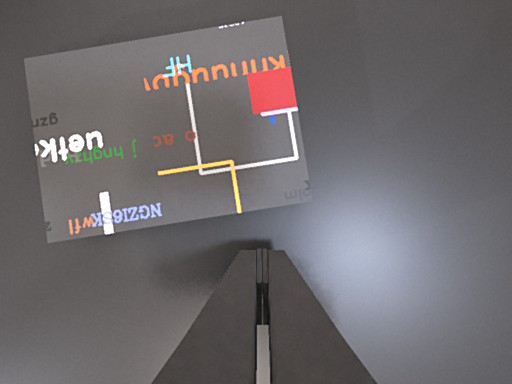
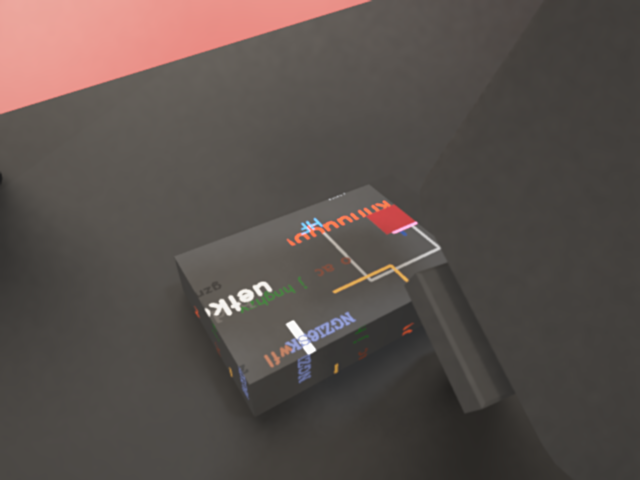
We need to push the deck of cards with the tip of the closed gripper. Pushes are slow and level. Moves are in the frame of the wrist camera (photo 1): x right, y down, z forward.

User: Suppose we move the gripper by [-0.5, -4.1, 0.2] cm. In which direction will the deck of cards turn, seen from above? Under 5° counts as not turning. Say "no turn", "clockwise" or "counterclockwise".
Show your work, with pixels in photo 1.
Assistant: The push goes from [262, 268] to [248, 148].
In photo 1, it goes mostly up.
The center of mass is at [173, 134].
The push's line passes right of the center of mass.
Pushing up, right of the center of mass, turns it counterclockwise.
Answer: counterclockwise

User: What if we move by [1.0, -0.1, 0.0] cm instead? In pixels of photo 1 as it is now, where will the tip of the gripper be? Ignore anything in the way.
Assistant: [291, 264]
